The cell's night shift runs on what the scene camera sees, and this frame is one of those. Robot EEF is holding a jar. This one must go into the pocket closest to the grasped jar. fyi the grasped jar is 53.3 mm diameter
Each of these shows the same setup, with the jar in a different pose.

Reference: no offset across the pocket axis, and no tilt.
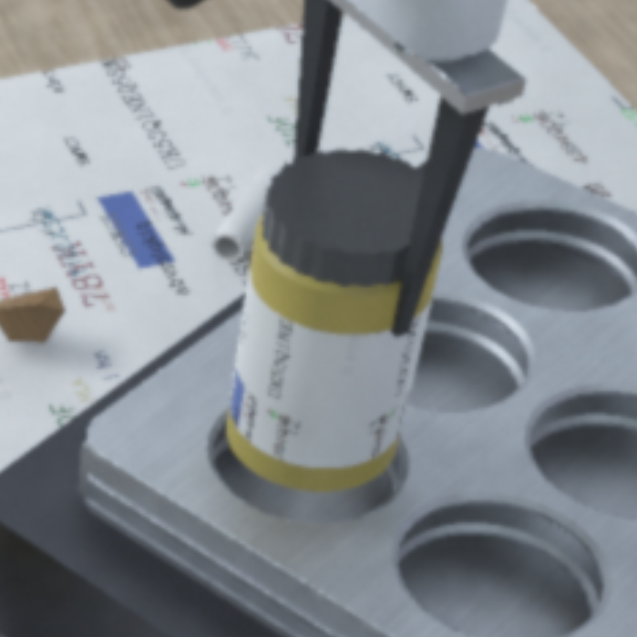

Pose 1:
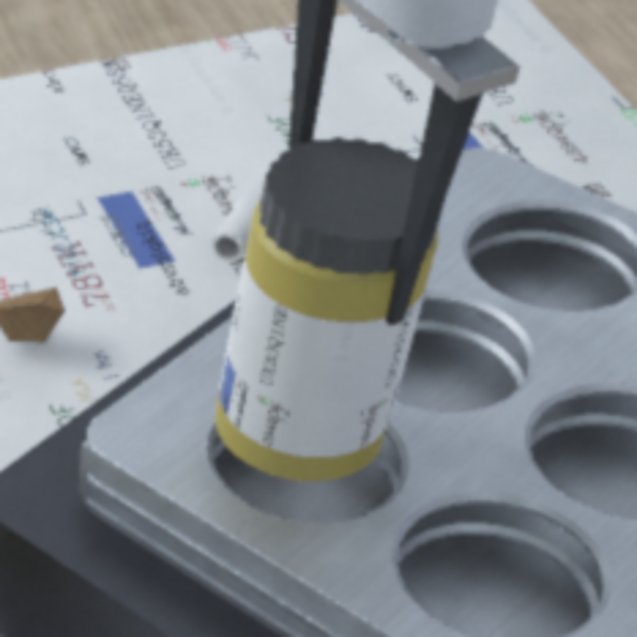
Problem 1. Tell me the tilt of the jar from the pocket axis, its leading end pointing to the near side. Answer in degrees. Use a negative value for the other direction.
1

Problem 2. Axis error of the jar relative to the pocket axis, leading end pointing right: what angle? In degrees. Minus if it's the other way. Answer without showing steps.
-2

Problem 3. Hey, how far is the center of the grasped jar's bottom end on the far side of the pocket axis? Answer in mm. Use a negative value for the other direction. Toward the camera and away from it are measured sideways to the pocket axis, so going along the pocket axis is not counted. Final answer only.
1.4

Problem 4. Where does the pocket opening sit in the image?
(307,453)

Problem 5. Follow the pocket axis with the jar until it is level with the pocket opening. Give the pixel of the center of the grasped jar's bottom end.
(294,448)

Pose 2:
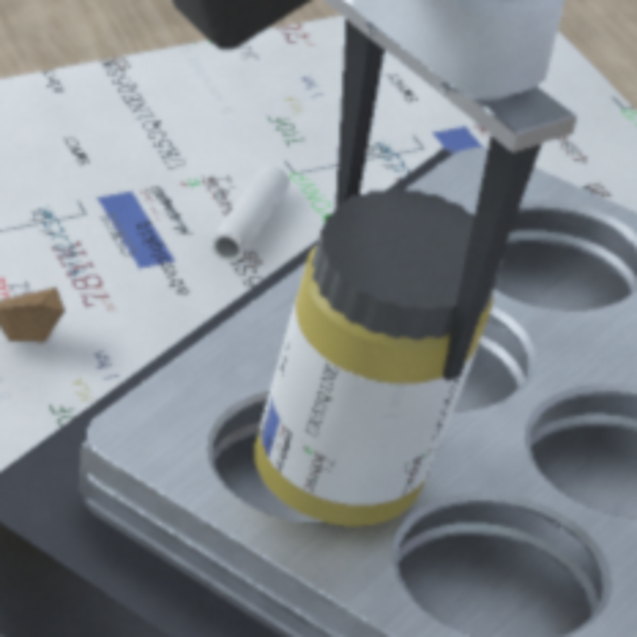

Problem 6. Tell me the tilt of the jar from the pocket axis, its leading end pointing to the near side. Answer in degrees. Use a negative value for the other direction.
-4

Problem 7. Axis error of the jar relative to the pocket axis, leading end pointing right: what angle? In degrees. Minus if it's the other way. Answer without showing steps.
-4

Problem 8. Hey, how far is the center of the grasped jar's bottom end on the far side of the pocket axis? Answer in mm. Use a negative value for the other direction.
-6.1

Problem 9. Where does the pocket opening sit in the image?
(307,453)

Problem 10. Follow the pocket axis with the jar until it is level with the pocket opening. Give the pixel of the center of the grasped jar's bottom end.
(336,471)

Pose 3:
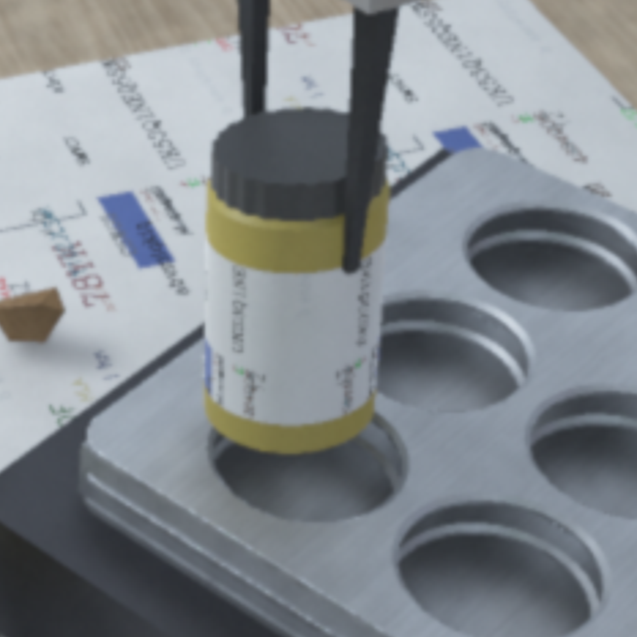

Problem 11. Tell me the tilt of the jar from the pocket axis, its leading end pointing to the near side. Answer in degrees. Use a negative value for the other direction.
7

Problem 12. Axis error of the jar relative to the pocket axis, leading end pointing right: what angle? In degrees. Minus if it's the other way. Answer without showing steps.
6

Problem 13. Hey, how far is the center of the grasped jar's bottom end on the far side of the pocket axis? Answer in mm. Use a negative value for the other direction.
6.1

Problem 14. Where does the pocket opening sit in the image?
(307,453)

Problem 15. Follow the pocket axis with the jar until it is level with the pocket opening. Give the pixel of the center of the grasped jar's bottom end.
(283,437)

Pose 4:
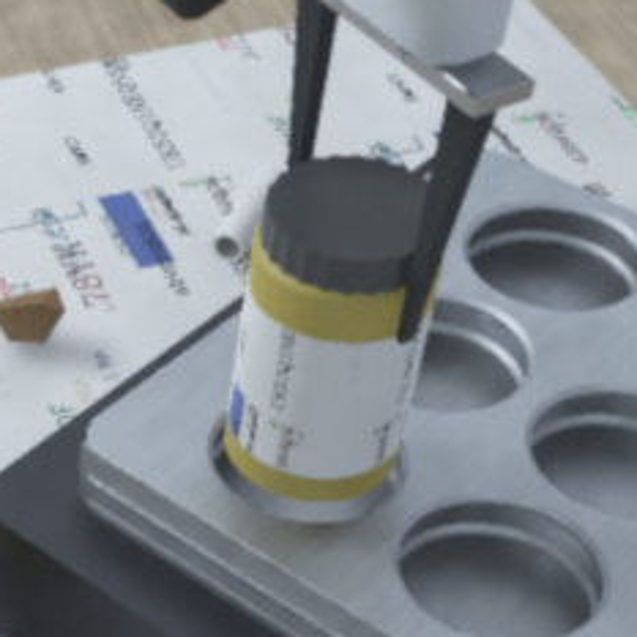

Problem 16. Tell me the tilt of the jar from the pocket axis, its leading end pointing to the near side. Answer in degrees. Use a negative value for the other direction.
0

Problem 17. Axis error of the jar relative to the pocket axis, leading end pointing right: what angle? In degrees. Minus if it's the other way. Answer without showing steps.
0

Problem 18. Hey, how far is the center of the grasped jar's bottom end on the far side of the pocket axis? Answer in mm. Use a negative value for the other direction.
-9.0

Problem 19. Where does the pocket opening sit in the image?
(307,453)

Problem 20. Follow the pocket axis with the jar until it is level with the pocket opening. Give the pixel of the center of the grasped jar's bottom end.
(304,472)

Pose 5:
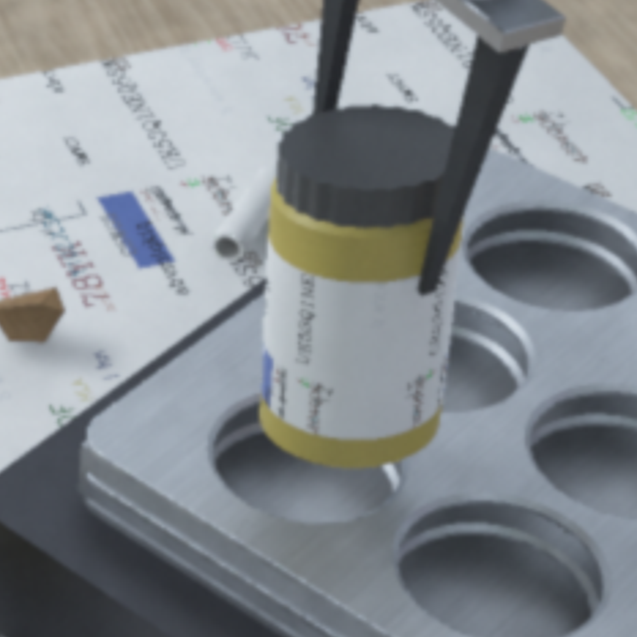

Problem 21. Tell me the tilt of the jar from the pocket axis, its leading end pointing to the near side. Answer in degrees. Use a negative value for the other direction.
6

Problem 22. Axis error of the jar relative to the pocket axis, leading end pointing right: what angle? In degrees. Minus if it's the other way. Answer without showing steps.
6

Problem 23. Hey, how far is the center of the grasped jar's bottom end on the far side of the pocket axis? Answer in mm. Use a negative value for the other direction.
-13.1

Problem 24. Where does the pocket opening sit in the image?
(307,453)

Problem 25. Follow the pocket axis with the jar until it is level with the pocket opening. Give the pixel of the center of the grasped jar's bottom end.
(334,486)

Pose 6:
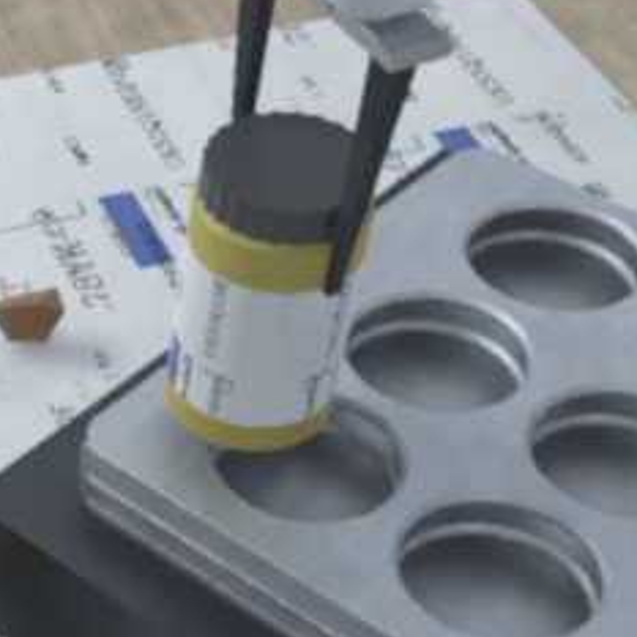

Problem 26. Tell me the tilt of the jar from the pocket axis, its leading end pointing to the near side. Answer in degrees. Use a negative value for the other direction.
0

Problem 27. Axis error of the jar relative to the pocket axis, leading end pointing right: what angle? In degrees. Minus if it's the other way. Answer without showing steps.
-1

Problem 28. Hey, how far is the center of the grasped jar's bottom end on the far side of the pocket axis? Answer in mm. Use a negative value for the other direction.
9.7

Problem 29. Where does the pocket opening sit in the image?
(307,453)

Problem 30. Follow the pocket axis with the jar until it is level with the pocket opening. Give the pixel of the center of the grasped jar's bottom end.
(241,423)

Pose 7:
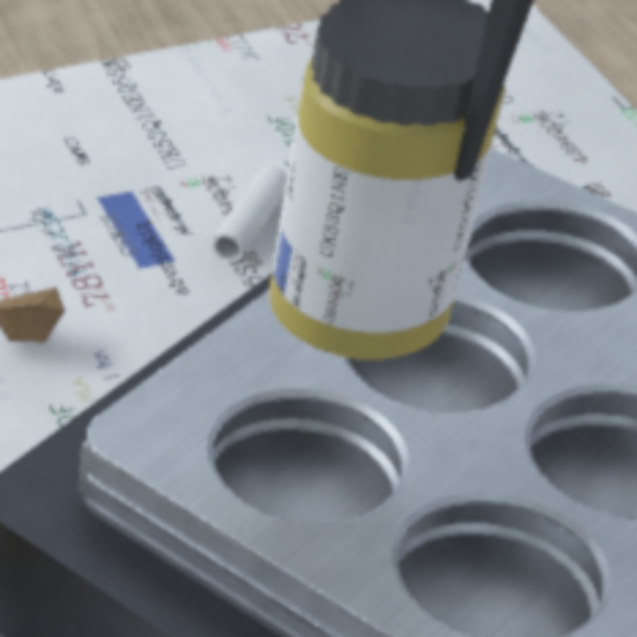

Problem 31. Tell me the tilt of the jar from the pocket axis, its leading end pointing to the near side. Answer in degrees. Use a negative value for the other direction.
0

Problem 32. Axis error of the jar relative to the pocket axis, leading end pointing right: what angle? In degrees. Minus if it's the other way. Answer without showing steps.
0

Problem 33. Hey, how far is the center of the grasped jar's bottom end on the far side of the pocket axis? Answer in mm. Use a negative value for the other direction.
5.7

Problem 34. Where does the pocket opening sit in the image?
(307,453)

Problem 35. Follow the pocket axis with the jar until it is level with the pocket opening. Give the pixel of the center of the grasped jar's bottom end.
(329,445)
